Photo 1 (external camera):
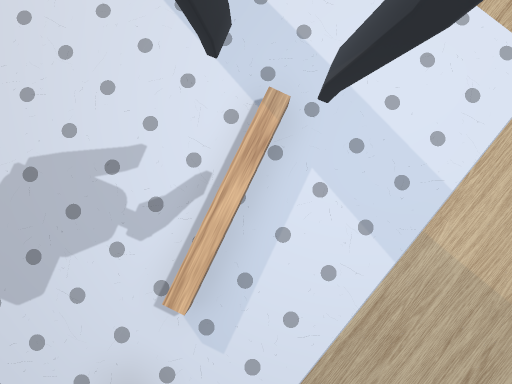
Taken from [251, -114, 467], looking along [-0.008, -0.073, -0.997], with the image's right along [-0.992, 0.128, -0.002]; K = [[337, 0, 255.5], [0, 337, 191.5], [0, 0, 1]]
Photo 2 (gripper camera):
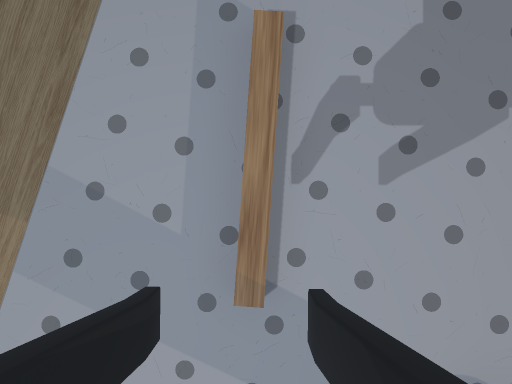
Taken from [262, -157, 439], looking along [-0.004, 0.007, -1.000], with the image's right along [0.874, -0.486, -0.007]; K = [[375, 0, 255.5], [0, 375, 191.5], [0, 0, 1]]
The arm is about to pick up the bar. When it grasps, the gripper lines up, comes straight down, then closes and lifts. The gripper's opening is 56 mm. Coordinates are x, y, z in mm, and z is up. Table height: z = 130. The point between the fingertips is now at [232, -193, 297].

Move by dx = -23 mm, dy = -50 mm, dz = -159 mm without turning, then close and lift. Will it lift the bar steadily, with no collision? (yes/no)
no
